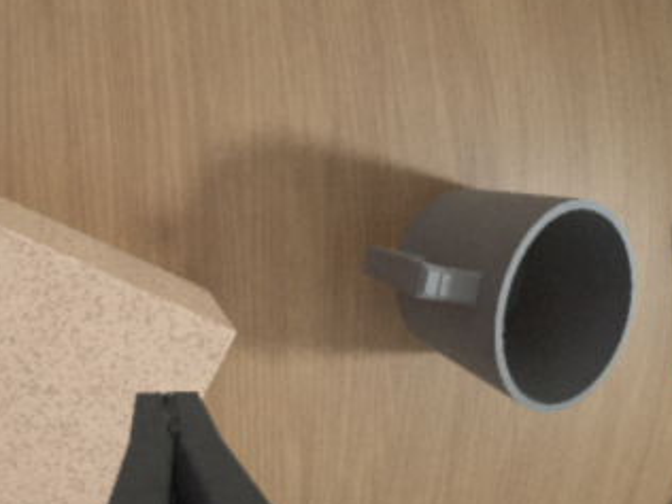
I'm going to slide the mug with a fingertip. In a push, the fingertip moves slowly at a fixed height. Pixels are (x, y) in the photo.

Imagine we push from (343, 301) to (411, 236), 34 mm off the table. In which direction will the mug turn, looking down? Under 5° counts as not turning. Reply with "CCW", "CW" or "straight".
CW
